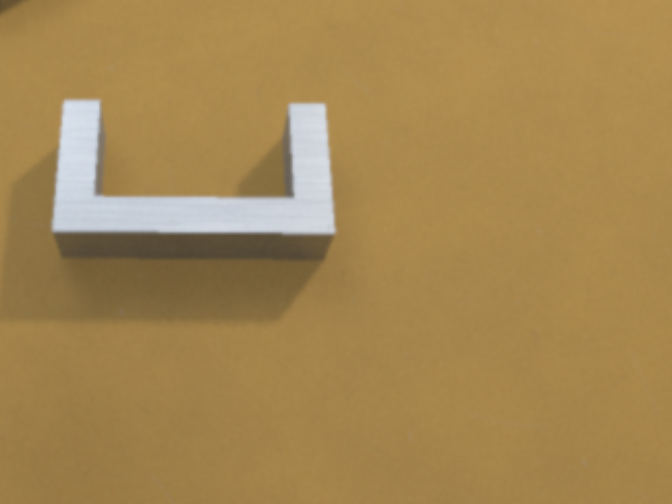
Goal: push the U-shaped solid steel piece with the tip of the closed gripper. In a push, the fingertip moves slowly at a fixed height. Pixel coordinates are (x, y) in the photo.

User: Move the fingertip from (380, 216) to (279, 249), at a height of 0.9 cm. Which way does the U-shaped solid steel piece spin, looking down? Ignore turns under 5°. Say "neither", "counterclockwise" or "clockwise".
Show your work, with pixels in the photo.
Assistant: In the photo, it goes mostly left.
The center of mass is at (194, 199). Projected to the push's height, it's at (193, 205).
The push's line passes below the center of mass.
Pushing left, below the center of mass, turns it clockwise.
Answer: clockwise
